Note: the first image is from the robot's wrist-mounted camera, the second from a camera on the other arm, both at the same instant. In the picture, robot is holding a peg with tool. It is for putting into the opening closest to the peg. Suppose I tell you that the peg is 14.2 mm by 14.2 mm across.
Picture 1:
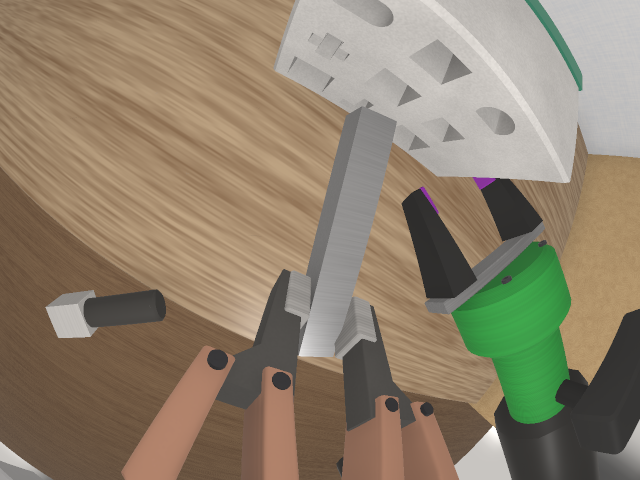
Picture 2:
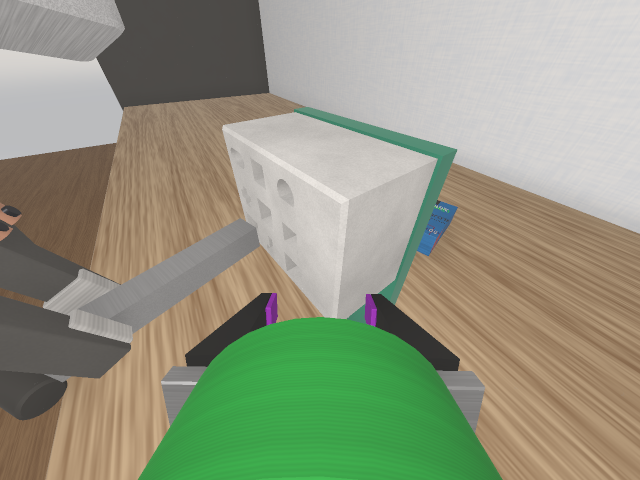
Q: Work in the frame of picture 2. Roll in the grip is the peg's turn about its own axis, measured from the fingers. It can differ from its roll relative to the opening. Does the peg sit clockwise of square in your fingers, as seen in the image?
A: Yes
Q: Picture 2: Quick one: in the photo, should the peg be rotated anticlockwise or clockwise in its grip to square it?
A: It should be rotated anticlockwise in its grip.
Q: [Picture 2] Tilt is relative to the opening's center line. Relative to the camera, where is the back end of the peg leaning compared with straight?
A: Toward the camera
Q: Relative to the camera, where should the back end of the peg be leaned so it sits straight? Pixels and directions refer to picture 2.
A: Away from the camera
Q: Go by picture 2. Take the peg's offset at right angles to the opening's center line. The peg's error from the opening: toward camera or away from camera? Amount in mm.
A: Away from camera, 4.2 mm.
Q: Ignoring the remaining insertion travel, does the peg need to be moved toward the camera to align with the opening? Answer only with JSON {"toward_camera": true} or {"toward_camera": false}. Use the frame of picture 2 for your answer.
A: {"toward_camera": true}
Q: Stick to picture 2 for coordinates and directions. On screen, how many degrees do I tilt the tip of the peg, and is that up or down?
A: 8°, down
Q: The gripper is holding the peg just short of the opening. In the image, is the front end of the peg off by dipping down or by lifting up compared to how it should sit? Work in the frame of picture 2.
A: up
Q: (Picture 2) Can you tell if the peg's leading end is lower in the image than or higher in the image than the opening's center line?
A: Lower
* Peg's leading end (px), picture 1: (370, 118)
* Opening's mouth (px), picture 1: (391, 88)
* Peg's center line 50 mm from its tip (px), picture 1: (337, 249)
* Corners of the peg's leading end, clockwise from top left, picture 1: (345, 115), (362, 106), (397, 121), (377, 128)
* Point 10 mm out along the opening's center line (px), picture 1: (381, 109)
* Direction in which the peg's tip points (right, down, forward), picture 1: [0.24, -0.96, -0.14]
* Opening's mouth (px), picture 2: (265, 214)
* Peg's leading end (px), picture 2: (250, 232)
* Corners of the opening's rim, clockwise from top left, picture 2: (257, 197), (270, 209), (274, 232), (261, 219)
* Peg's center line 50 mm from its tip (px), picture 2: (163, 286)
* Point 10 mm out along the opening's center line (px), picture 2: (250, 221)
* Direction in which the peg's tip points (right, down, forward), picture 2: [0.63, -0.51, 0.59]
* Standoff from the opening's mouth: 11.6 mm
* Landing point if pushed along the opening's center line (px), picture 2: (267, 224)
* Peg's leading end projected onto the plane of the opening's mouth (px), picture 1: (382, 94)
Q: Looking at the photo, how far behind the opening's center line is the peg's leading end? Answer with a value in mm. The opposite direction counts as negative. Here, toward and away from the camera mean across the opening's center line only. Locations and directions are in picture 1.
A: 6.9
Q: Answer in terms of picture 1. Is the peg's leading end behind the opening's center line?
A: Yes
